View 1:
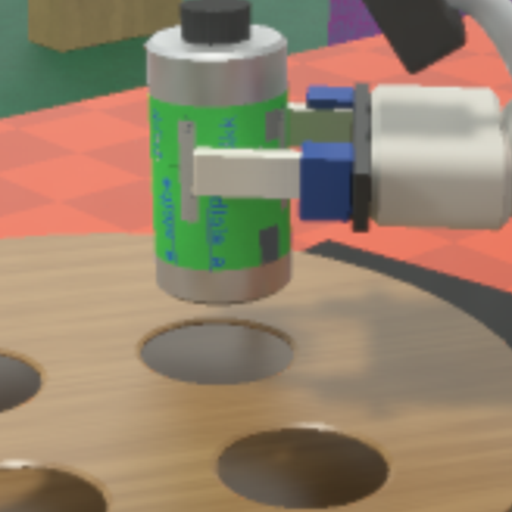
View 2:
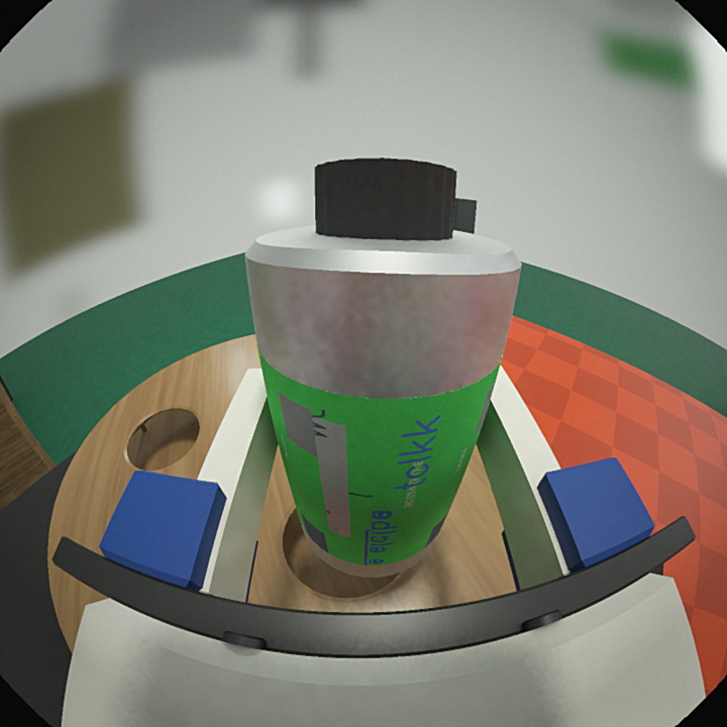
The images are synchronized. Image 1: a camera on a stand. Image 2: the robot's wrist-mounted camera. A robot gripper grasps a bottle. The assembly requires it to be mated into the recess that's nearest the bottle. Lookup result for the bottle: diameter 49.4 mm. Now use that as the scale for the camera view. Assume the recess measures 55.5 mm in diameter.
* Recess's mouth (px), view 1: [217, 349]
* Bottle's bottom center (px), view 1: [224, 282]
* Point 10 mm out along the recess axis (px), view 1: [217, 324]
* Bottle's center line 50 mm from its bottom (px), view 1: [220, 151]
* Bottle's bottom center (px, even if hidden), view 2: [371, 516]
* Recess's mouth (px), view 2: [345, 536]
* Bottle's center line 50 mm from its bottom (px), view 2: [377, 413]
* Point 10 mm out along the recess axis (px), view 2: [344, 527]
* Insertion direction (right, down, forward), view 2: [0.01, 0.83, 0.55]
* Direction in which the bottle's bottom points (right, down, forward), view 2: [-0.01, 0.86, 0.51]
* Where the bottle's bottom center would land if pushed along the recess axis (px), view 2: [370, 539]
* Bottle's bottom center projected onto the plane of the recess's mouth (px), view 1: [223, 338]
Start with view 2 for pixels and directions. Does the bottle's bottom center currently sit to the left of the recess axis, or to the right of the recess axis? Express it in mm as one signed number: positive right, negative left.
10.4
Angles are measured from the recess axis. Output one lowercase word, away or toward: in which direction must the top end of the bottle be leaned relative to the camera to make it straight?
toward
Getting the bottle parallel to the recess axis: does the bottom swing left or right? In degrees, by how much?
Right, 1°
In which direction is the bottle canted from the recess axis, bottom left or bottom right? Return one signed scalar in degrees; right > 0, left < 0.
-1
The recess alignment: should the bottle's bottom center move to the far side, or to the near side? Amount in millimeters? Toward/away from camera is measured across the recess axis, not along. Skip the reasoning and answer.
Far side, 1.9 mm
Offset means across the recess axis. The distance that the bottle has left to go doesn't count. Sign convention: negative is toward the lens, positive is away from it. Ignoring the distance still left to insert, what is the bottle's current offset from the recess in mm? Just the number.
-1.9
